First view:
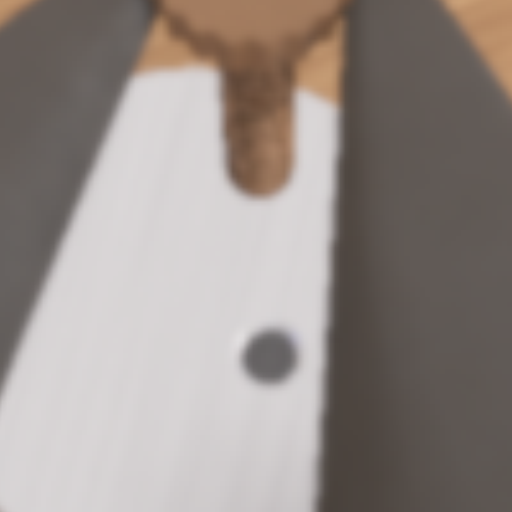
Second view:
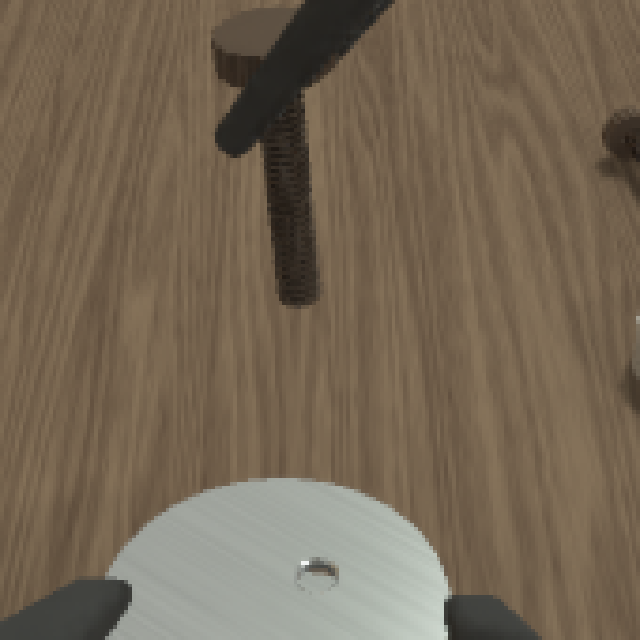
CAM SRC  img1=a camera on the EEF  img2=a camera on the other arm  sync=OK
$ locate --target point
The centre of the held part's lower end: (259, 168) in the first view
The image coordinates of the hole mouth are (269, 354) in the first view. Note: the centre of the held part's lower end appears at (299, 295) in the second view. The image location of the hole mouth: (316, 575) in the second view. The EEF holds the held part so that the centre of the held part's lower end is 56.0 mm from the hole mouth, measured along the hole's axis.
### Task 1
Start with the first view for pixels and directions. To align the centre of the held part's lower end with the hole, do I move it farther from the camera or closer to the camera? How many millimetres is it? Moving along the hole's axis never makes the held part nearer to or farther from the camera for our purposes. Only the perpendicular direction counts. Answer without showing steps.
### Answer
closer, 0.2 mm

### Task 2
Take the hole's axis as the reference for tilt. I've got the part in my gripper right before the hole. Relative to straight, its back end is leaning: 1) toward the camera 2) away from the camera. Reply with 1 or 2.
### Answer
2

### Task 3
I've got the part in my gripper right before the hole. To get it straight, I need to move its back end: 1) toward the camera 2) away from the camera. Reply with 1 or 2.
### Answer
1

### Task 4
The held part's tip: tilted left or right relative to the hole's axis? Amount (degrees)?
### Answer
0°
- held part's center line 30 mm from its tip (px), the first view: (253, 6)
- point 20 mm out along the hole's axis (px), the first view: (266, 298)
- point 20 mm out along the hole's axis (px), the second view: (311, 487)
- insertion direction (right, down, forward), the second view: [0.08, 0.65, 0.76]
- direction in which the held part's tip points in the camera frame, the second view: [0.11, 0.66, 0.75]
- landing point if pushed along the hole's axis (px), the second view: (315, 574)
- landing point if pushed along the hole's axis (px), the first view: (269, 352)

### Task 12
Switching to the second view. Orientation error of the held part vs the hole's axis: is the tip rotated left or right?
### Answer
right

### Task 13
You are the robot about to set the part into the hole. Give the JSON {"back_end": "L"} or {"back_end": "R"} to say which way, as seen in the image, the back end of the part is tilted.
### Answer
{"back_end": "L"}
